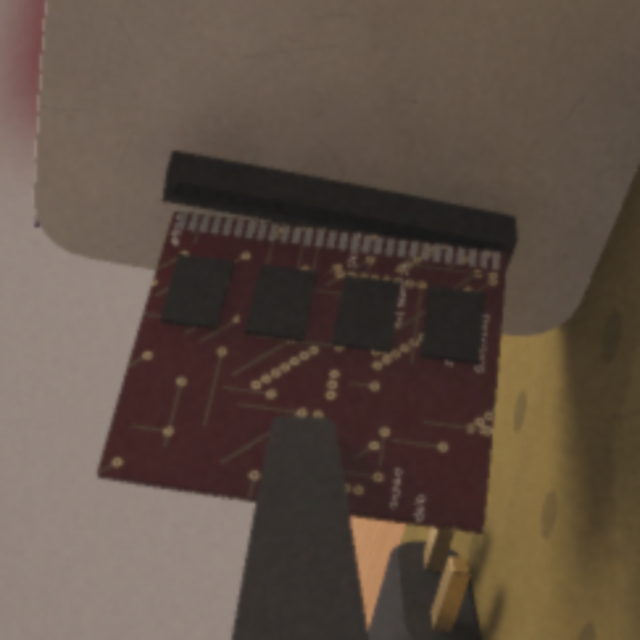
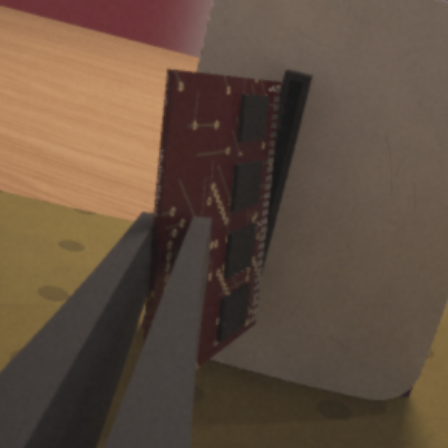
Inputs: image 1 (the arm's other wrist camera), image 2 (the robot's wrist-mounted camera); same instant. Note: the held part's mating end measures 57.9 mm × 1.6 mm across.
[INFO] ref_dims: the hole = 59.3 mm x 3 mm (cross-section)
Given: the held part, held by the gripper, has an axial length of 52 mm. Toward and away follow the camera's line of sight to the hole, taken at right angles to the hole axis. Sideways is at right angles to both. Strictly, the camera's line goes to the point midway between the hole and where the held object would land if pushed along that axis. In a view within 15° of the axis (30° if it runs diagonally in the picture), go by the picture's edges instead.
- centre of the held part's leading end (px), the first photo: (339, 233)
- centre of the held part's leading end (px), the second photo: (265, 206)
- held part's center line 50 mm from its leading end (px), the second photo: (160, 244)
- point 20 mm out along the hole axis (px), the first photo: (336, 292)
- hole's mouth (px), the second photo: (266, 201)
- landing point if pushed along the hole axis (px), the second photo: (268, 201)
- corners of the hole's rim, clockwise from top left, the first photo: (174, 181), (506, 244), (501, 258), (172, 195)

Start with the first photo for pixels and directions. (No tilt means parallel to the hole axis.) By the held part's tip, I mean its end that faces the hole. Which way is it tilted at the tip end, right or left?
right

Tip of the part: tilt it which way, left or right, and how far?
5.4° to the left
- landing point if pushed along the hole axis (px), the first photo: (340, 218)
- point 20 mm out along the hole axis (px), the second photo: (255, 225)
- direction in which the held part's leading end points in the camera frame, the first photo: [0.14, -0.81, 0.57]
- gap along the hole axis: 4.5 mm

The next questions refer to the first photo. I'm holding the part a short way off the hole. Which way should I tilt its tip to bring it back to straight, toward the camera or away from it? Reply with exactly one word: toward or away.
away

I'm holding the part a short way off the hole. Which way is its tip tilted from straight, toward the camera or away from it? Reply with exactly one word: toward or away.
toward

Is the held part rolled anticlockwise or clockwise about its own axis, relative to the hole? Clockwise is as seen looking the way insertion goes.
anticlockwise

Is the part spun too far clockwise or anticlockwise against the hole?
anticlockwise
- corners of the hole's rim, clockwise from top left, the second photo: (290, 79), (302, 82), (243, 312), (232, 309)
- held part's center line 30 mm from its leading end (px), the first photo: (310, 380)
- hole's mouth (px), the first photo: (341, 219)

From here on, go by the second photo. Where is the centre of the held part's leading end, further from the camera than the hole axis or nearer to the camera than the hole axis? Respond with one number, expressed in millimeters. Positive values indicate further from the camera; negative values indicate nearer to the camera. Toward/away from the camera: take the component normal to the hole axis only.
-0.3
